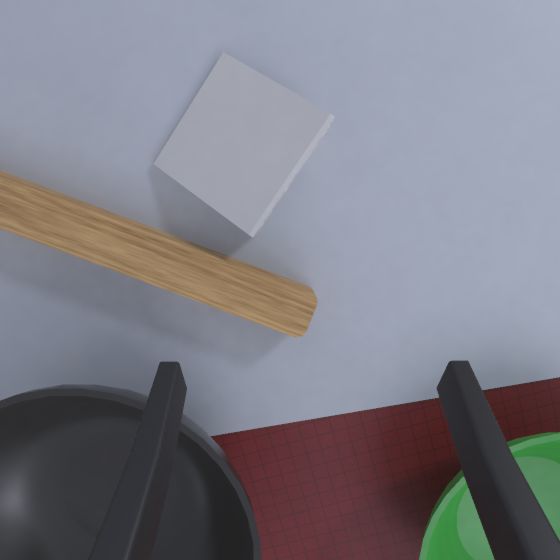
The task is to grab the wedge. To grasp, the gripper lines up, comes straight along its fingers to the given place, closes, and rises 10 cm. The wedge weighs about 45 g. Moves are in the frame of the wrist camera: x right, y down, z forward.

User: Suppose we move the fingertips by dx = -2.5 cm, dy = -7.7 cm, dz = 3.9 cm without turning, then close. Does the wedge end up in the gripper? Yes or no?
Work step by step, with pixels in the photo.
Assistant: Open fingertips: [146, 172] and [347, 171]
Their height above the table: 2.1 cm
Way in: clear.
The fingers overlap it by 1.2 cm from their tips.
They meet a corner or a slope.
That's too steep for friction to hold.
Answer: No

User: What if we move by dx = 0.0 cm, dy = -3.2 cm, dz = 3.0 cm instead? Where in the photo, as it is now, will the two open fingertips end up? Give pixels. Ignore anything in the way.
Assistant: [201, 278] and [412, 277]
